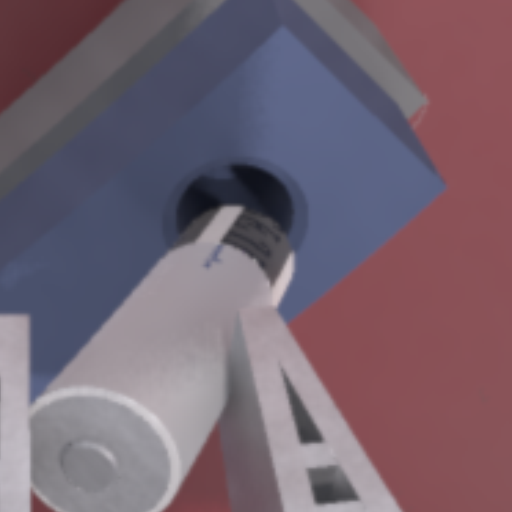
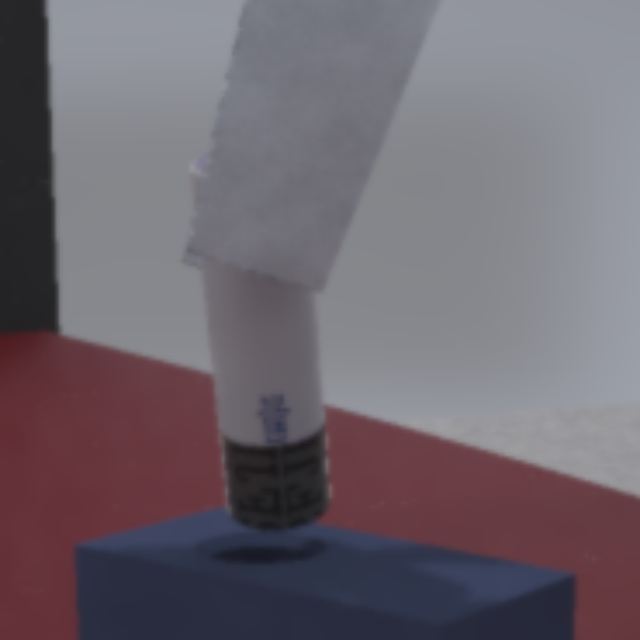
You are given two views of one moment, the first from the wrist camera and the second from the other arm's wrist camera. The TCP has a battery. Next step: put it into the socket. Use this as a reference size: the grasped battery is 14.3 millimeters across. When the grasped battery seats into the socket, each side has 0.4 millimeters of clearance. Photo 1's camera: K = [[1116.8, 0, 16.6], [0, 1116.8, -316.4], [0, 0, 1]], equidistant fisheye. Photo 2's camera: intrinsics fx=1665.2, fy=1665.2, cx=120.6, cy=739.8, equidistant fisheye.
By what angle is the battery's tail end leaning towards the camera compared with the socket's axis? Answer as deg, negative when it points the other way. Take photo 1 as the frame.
8
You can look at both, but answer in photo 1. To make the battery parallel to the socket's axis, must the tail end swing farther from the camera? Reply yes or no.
Yes
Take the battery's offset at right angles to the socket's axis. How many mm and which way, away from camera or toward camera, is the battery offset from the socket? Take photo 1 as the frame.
2.5 mm away from the camera.
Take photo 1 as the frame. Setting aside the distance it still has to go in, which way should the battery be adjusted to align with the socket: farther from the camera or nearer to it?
Nearer
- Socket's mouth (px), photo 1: (235, 222)
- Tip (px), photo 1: (235, 259)
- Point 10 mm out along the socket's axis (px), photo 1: (239, 257)
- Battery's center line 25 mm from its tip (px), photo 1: (179, 343)
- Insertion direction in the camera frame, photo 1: [0.13, 0.04, 0.99]
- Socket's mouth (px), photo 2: (261, 547)
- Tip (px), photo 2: (279, 507)
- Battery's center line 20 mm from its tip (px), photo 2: (267, 375)
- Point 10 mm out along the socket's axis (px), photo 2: (260, 476)
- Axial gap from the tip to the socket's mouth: 5.6 mm
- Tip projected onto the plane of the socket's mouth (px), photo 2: (279, 546)
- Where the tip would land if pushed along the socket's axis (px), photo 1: (233, 239)
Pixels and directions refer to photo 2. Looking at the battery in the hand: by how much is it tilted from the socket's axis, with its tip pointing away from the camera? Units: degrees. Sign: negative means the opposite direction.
16
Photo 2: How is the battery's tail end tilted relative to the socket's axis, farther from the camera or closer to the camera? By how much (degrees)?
16° closer
